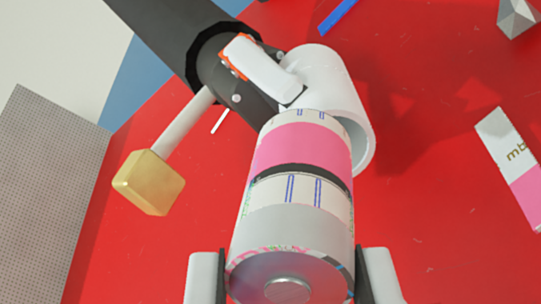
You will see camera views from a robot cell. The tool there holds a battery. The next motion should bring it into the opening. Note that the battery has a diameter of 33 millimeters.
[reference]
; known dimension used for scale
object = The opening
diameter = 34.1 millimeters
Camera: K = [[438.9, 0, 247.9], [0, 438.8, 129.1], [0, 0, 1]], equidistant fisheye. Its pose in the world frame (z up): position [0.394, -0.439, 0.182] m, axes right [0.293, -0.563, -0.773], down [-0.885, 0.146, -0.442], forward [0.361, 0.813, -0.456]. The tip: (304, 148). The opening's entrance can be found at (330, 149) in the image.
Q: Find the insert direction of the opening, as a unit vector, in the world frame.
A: [0.79, 0.60, -0.14]
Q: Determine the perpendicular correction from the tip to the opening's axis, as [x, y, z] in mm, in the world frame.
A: [-6.6, 2.6, -25.0]
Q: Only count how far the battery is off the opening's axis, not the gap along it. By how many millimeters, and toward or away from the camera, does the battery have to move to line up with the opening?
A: 24.0 mm away from the camera.
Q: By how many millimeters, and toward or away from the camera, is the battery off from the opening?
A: 24.0 mm toward the camera.
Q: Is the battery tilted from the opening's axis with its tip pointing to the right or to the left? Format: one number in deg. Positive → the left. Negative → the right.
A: -9
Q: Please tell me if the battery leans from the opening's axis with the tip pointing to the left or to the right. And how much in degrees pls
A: right, 9°
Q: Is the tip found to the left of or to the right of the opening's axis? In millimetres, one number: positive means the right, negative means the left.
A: -9.9
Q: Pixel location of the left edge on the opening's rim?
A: (292, 157)
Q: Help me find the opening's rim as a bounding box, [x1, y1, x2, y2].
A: [291, 115, 368, 179]
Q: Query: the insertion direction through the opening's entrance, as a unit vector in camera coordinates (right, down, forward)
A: [0.00, -0.54, 0.84]
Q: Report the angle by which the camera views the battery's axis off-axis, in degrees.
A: 36°
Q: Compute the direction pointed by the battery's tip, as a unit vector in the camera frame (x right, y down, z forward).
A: [0.16, -0.54, 0.82]
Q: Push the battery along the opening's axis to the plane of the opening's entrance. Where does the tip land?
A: (297, 108)
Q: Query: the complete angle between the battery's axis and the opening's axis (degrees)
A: 9°
